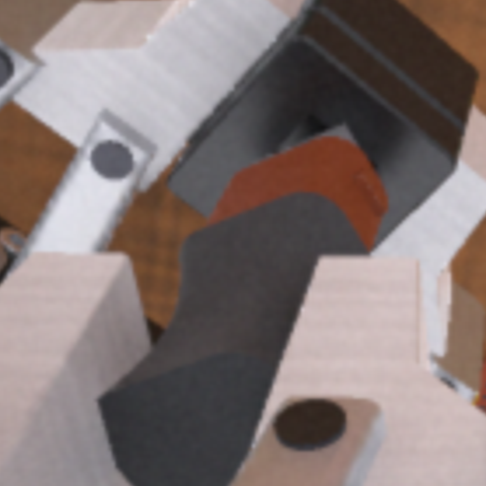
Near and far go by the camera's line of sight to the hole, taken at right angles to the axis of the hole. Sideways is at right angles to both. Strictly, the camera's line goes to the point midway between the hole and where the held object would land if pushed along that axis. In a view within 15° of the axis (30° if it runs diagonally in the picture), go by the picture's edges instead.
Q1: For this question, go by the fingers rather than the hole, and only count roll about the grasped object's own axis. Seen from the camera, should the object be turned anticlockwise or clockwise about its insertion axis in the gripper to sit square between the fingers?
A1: Clockwise
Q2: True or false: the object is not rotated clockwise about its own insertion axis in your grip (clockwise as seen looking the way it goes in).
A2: True
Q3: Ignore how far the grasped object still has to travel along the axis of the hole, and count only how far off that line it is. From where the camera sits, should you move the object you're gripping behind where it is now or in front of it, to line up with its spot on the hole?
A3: Behind
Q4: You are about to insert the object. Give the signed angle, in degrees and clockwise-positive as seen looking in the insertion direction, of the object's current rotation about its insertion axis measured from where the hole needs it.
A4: +21.7°
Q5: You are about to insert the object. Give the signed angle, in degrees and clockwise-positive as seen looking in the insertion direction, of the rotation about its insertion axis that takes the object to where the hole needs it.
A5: -21.7°
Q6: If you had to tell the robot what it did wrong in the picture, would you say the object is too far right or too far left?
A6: I'd say it's too far right.
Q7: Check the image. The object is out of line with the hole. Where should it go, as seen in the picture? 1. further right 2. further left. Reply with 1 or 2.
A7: 2
